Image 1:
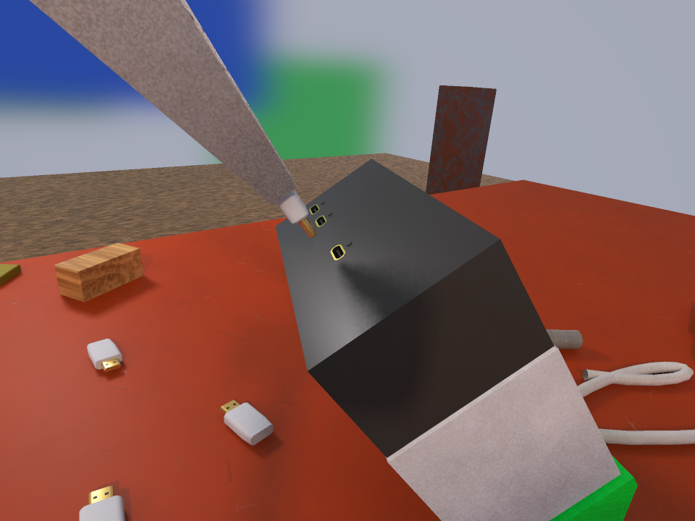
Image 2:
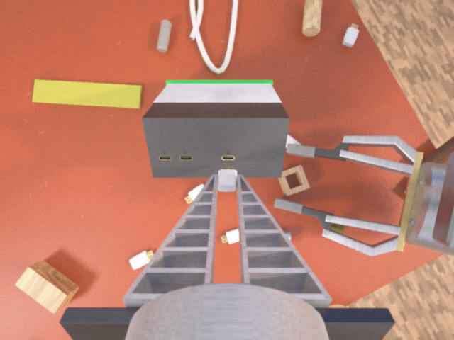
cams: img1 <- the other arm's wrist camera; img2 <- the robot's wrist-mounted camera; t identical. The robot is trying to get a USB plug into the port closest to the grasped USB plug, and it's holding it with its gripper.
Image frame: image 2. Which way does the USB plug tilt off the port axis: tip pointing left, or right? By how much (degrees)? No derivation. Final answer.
right, 2°
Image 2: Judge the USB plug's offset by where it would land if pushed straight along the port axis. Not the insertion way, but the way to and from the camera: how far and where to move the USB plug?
2.8 mm closer to the camera
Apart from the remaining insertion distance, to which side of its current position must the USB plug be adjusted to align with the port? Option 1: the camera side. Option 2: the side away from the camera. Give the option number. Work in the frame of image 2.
1
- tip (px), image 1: (312, 233)
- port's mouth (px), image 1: (337, 252)
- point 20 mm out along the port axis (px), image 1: (301, 202)
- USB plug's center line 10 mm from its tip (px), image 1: (293, 206)
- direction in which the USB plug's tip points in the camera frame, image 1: [0.53, 0.75, 0.40]
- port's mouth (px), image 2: (228, 157)
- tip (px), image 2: (228, 167)
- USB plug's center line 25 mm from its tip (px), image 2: (226, 186)
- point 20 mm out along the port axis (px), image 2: (228, 171)
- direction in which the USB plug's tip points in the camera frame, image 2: [0.04, -0.53, 0.85]
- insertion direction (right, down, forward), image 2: [0.00, -0.53, 0.85]
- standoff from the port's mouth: 10.1 mm
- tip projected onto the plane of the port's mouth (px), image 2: (228, 161)
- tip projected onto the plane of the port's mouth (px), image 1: (330, 257)
